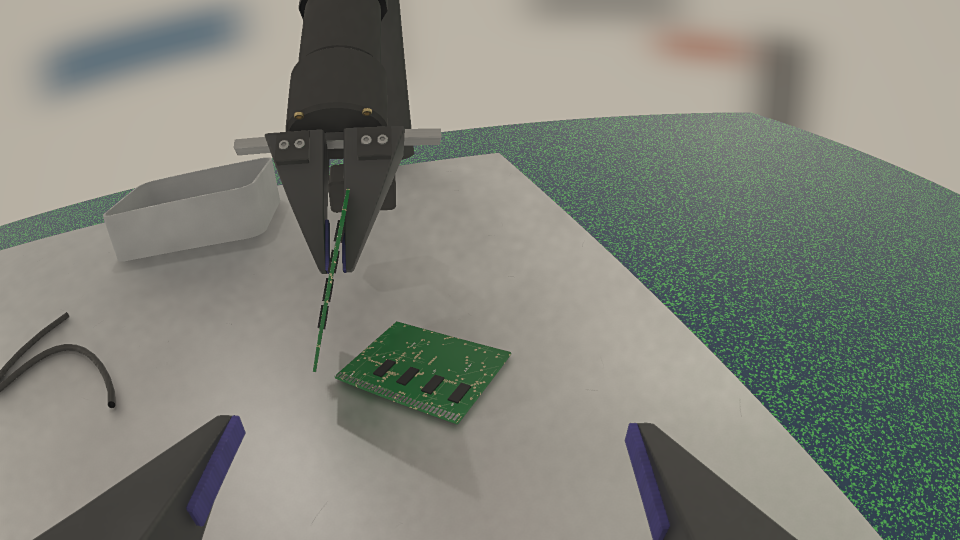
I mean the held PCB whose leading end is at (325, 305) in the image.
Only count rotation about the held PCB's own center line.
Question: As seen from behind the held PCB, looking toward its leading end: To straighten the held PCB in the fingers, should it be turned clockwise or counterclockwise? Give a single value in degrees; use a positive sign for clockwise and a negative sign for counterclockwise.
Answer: 16
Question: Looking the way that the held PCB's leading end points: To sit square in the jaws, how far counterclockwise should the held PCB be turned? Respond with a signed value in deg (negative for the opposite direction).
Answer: -16
